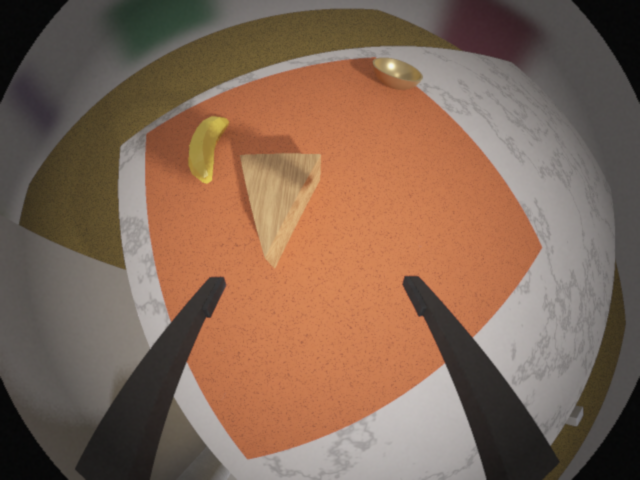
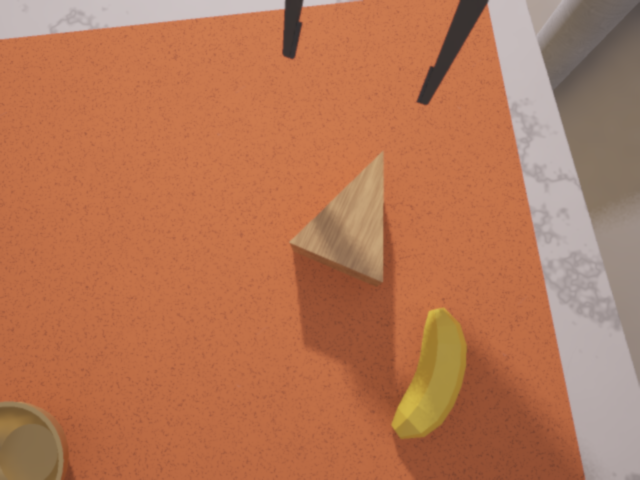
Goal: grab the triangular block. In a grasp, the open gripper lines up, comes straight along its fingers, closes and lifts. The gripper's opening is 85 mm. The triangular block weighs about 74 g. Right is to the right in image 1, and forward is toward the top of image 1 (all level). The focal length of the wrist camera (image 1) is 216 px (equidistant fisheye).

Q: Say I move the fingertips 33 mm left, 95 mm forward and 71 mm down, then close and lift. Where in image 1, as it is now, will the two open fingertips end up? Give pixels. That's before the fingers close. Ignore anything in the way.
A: (236, 189) and (325, 186)

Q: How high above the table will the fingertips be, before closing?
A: 9 mm

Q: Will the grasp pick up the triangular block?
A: Yes.
